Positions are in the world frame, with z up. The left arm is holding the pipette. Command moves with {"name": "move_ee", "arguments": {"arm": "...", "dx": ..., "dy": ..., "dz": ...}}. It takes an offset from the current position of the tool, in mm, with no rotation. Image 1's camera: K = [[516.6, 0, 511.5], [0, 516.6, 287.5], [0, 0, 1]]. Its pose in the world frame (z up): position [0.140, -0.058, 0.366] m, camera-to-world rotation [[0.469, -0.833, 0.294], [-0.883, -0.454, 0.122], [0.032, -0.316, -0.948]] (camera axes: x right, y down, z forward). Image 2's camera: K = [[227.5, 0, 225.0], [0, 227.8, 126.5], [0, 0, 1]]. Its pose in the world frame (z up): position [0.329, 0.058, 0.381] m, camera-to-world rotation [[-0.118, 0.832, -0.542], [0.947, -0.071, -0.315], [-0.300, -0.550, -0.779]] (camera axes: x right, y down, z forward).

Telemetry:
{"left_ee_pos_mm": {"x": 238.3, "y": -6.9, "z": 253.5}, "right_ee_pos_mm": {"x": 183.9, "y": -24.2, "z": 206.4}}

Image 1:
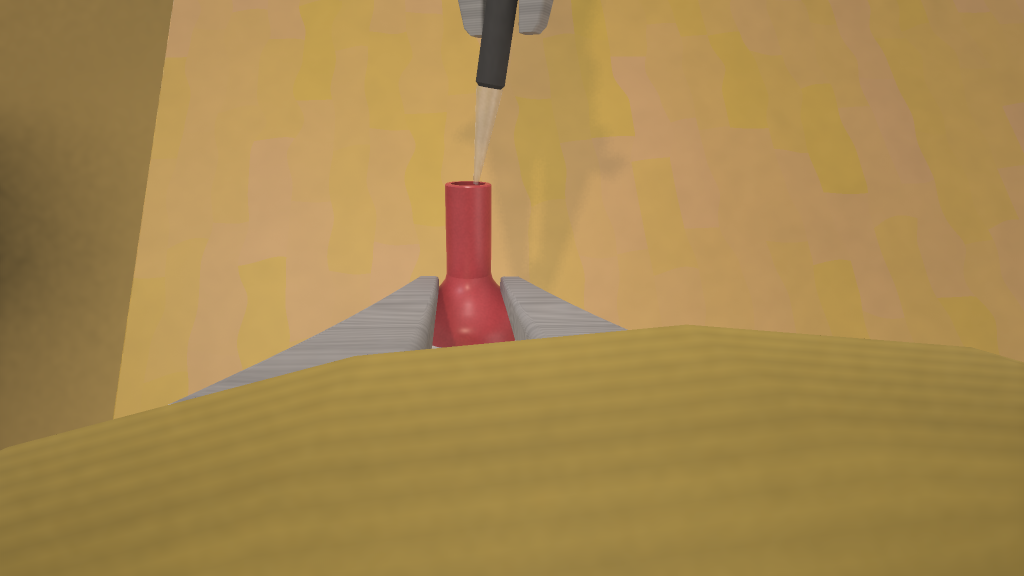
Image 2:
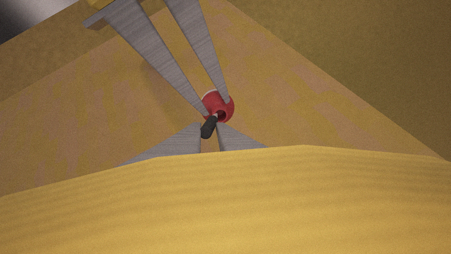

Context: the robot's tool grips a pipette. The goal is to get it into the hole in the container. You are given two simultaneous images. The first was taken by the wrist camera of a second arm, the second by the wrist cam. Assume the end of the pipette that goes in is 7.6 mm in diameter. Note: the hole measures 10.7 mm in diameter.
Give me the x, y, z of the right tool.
{"x": 183.9, "y": -24.2, "z": 206.4}
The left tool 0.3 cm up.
{"name": "move_ee", "arguments": {"arm": "left", "dx": 0.0, "dy": 0.0, "dz": 3.0}}
